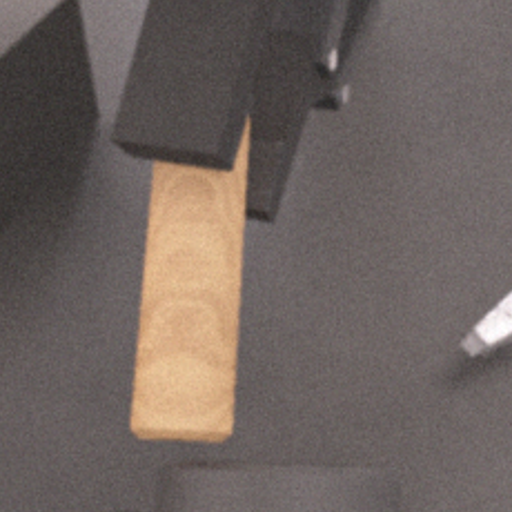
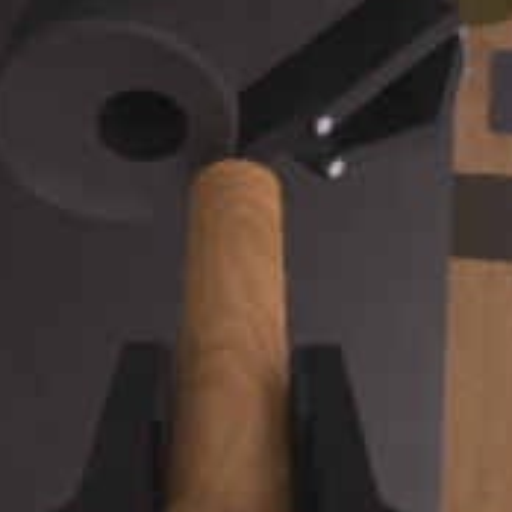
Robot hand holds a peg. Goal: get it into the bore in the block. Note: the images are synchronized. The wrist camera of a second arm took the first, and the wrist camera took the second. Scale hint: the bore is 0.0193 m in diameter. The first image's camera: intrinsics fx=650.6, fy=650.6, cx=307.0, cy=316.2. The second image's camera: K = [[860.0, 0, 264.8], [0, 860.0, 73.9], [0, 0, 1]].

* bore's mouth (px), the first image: (277, 463)
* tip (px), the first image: (181, 439)
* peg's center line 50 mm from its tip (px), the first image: (199, 193)
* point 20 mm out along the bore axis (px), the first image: (281, 370)
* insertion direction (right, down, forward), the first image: [-0.03, 0.98, -0.21]
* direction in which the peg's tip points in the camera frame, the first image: [-0.03, 0.98, -0.21]
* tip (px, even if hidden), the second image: (235, 188)
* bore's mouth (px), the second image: (142, 126)
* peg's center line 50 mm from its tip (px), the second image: (231, 388)
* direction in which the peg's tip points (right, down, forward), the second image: [-0.01, -0.56, 0.83]
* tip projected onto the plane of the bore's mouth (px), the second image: (236, 176)
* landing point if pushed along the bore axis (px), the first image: (179, 461)

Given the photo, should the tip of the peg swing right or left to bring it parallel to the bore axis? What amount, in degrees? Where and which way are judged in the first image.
0 deg

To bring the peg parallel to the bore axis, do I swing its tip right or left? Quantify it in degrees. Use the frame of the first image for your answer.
0 deg

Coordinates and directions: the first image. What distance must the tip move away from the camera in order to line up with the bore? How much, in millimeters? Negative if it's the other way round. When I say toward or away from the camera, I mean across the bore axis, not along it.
14
